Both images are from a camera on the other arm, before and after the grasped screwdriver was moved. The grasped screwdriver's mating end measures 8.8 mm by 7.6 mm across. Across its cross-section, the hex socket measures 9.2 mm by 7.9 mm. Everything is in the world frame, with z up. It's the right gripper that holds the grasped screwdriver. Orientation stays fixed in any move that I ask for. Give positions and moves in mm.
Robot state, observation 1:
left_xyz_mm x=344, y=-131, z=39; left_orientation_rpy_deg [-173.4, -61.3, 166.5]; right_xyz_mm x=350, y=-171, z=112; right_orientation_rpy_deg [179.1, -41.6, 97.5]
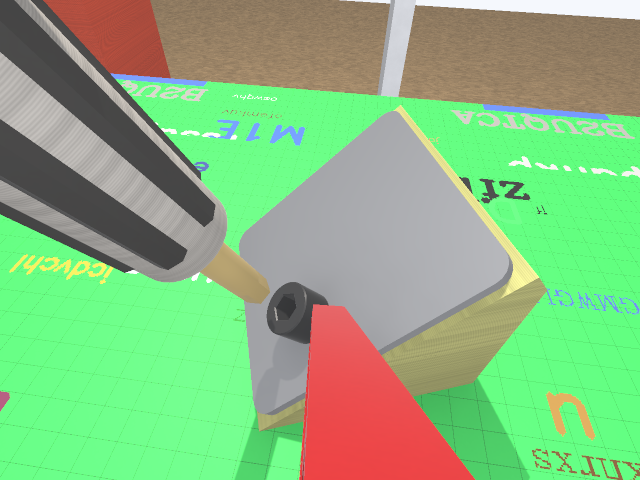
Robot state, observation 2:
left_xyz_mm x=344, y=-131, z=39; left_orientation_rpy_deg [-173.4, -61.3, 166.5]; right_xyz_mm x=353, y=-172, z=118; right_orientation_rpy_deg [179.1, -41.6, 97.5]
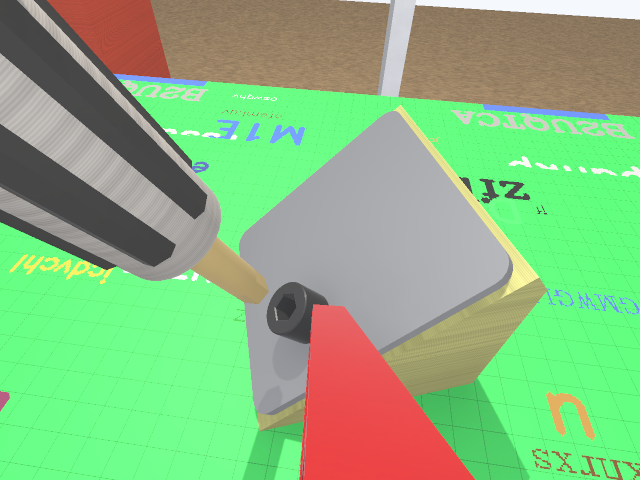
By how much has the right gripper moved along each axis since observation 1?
x=3, y=-1, z=6
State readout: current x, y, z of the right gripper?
x=353, y=-172, z=118
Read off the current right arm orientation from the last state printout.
[179.1, -41.6, 97.5]
